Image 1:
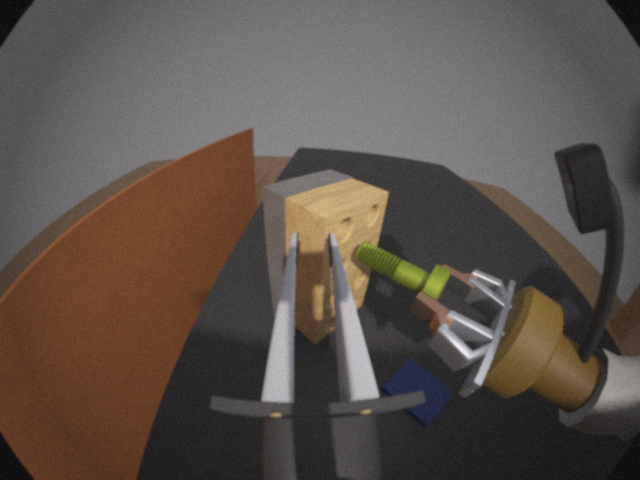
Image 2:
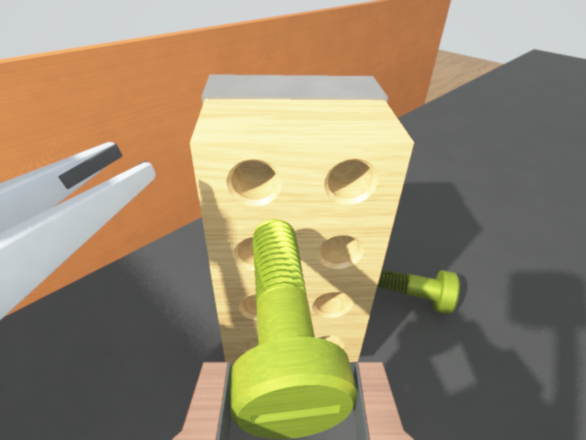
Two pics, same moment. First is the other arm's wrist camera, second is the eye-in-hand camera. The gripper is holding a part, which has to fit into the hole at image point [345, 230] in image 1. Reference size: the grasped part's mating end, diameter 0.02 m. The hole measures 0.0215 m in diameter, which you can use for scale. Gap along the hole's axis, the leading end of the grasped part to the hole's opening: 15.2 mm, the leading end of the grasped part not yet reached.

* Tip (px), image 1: [361, 251]
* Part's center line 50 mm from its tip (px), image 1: [409, 276]
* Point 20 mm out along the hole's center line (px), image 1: [363, 240]
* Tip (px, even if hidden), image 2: [274, 234]
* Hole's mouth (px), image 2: [254, 183]
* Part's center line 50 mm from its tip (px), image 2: [285, 327]
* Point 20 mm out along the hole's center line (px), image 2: [253, 209]
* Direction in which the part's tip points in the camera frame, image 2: [-0.12, -0.62, 0.77]
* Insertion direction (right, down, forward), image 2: [-0.06, -0.62, 0.78]
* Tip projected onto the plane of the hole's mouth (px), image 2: [273, 214]
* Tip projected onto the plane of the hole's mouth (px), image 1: [348, 243]
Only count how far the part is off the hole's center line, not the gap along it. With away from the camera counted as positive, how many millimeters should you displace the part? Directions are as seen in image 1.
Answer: -17.8 mm
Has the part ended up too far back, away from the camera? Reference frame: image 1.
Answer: Yes
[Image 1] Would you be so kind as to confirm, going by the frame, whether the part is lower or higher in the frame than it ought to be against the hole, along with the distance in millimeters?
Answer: Lower, 9.1 mm
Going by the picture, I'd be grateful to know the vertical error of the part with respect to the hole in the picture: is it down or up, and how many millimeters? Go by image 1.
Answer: Down, 9.1 mm
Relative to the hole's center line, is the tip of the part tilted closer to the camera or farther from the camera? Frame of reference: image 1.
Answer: Closer
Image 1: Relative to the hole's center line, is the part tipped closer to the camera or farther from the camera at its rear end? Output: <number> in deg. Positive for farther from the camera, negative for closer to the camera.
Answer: 2.9
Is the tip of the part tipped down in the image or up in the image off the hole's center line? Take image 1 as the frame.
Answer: Down
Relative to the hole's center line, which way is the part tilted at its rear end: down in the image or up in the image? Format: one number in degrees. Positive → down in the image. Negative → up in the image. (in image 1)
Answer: -2.0
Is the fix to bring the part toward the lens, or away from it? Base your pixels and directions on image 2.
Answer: Toward the lens, 17.9 mm.
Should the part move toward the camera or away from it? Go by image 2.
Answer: toward
